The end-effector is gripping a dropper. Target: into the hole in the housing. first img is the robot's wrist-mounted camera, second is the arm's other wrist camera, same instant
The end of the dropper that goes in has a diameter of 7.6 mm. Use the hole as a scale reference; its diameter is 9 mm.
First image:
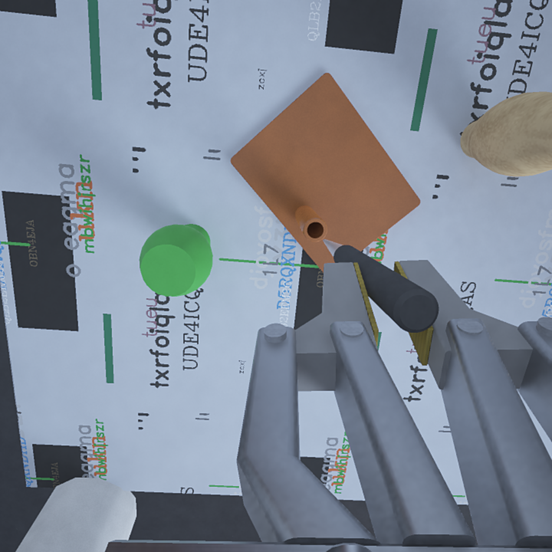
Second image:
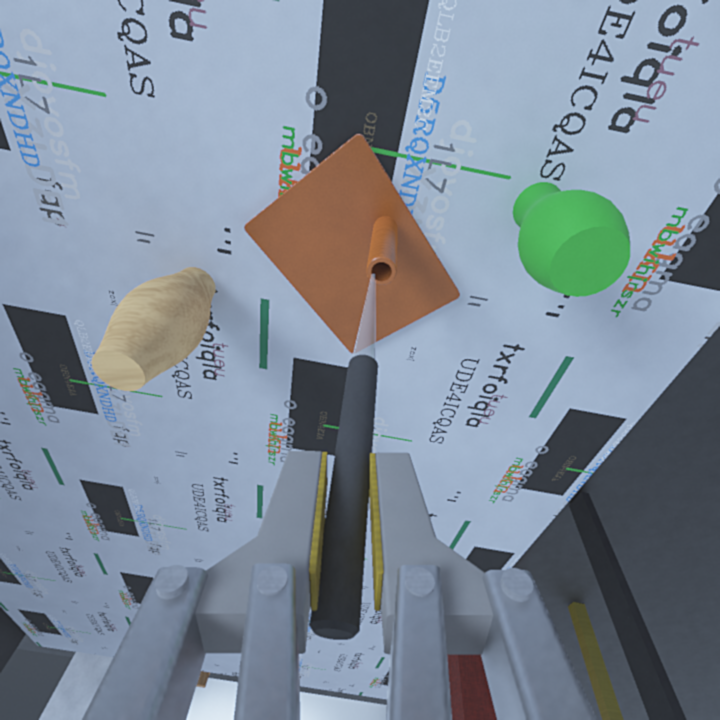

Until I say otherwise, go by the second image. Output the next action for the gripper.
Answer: Tilt the dropper's tail end 5° toward the viewer, pivoting on its tip. Move the dropper 3 mm to the right and 3 mm away from the viewer. Then push it straight in.
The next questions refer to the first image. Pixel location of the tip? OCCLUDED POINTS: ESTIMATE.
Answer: (324, 240)
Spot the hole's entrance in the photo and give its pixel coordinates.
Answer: (315, 230)
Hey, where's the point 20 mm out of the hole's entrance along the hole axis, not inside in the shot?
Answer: (320, 237)
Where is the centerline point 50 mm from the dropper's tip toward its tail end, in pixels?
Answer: (343, 255)
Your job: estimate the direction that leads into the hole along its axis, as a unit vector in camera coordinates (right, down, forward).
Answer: [-0.03, -0.30, 0.95]
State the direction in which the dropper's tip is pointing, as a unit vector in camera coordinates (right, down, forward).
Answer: [-0.03, -0.21, 0.98]
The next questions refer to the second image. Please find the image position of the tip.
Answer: (373, 275)
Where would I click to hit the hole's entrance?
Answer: (381, 271)
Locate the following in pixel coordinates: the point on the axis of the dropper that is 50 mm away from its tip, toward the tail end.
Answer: (364, 358)
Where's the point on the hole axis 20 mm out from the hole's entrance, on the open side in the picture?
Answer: (379, 293)
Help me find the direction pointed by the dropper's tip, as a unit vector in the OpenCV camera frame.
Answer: [0.08, -0.67, 0.73]
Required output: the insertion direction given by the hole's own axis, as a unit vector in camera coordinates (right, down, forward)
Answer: [0.08, -0.60, 0.79]
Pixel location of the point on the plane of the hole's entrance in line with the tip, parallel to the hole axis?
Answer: (374, 263)
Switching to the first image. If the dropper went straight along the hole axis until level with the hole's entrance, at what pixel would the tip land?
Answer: (321, 236)
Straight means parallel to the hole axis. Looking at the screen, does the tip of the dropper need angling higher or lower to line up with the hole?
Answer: Higher
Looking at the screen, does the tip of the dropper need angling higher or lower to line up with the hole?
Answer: Higher
